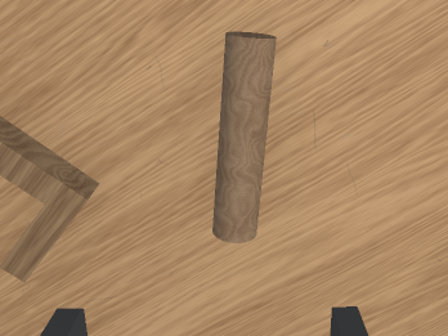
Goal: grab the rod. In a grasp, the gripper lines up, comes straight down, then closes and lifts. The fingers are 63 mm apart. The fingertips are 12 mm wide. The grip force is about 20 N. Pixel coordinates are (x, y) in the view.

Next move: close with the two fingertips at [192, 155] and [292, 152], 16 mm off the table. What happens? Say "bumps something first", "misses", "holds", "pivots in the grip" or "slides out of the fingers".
holds
